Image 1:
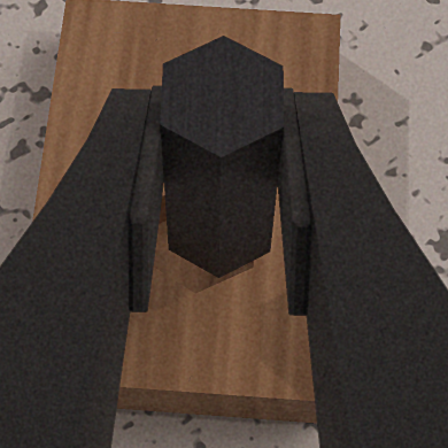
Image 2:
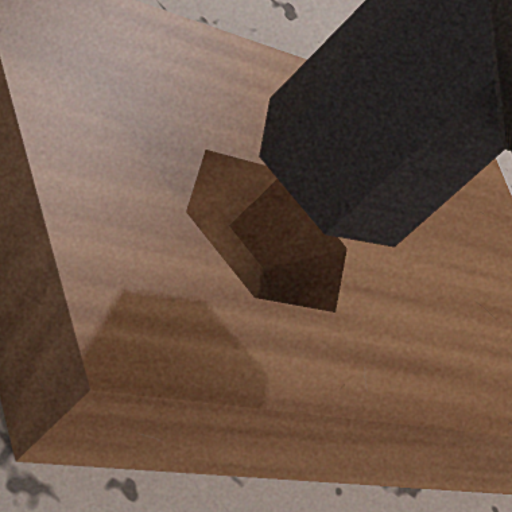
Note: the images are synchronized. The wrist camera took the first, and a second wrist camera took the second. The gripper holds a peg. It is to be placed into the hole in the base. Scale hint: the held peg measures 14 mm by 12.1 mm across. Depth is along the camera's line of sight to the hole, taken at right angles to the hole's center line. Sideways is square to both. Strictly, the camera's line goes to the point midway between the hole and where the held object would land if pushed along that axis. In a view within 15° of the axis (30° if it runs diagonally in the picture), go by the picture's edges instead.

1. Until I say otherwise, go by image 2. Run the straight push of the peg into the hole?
Not yet. Twist the peg 3 deg clockwise, as seen from its rear end. Move the peg 4.0 mm away from the camera. Then guide it straight in.
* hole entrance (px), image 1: (200, 234)
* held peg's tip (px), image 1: (219, 224)
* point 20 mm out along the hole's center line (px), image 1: (199, 163)
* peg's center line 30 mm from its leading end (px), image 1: (222, 99)
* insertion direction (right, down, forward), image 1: [0.00, 0.47, 0.88]
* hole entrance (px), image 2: (270, 231)
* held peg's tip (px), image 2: (332, 173)
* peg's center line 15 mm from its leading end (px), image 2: (468, 43)
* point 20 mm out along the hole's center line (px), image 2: (436, 73)
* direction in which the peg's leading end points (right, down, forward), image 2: [-0.69, 0.52, 0.50]
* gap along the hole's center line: 10.2 mm
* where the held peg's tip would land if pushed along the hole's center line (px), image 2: (249, 252)
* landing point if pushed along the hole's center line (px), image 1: (219, 257)
